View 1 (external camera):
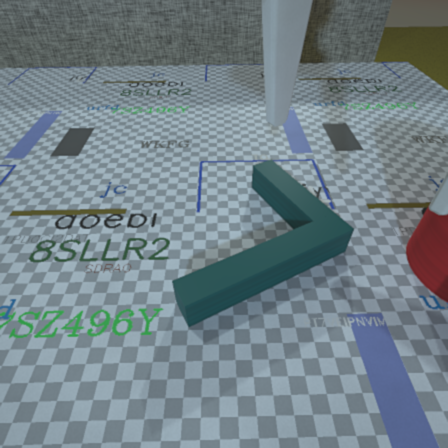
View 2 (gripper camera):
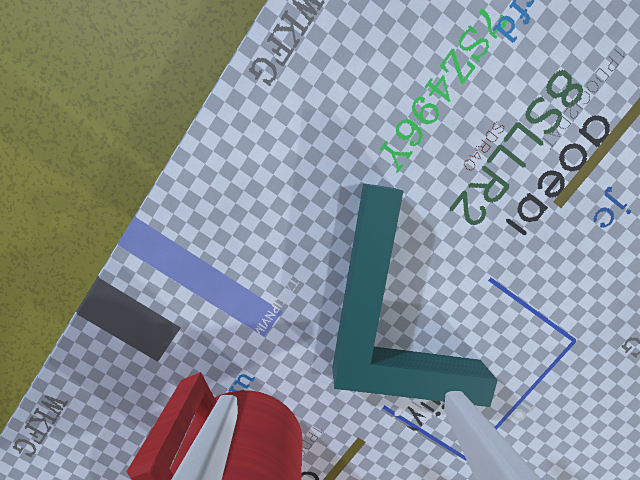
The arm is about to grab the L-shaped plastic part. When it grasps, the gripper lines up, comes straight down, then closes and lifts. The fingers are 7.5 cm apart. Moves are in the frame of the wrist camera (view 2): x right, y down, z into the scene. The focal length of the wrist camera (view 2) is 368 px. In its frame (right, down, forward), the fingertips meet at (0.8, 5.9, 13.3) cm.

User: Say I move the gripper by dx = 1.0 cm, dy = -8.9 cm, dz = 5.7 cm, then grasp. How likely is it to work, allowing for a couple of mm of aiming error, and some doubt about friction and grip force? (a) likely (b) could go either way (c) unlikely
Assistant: b

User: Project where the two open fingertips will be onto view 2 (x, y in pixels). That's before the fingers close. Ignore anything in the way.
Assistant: (281, 182) and (426, 181)

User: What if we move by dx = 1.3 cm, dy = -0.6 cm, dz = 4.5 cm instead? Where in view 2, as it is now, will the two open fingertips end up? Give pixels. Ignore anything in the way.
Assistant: (285, 350) and (440, 348)

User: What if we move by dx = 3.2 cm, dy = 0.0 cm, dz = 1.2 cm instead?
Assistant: (326, 391) and (517, 388)

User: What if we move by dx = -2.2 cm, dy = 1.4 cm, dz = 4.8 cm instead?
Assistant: (214, 389) and (367, 387)

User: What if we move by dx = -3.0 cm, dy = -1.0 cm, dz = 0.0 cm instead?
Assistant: (153, 376) and (362, 373)
